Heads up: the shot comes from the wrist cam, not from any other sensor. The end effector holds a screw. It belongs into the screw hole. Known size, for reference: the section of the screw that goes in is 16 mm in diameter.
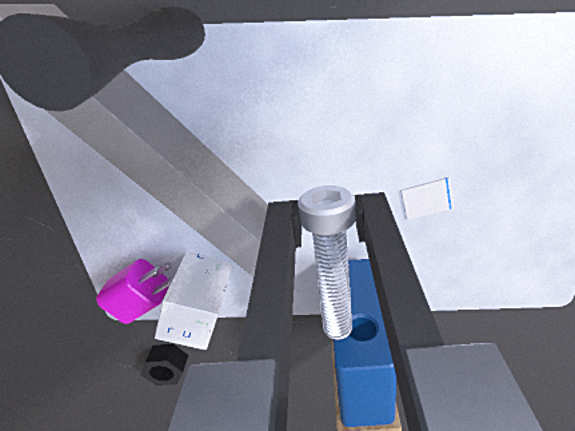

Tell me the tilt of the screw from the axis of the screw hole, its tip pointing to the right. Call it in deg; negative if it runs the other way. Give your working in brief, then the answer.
Tip at (337, 328)
50 mm back along its center line: (331, 255)
If it were straight, that would be at (331, 255)
The difference has a component of 0.0 px to the left
At about 2.11 px/mm, that's 0.0 / 2.11 = 0.0 mm
Its rear end leans asin(0.0 / 50) = 0° that way
=> 0
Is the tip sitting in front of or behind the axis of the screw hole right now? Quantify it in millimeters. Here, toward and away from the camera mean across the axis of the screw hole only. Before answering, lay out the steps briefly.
Tip at (337, 328), screw hole at (361, 327)
Gap along the axis ≈ 7.5 mm
Pushed straight in, it lands at (338, 337)
Its miss has a component of 9.4 px toward the viewer
Scale that way ≈ 1.47 px/mm
Offset = 9.4 / 1.47 = 6.4 mm
=> in front, 6.4 mm
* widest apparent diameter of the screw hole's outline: 29 px
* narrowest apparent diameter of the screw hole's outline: 23 px
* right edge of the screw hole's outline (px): (376, 326)
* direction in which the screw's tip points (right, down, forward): [0.09, 0.87, 0.49]
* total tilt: 0°
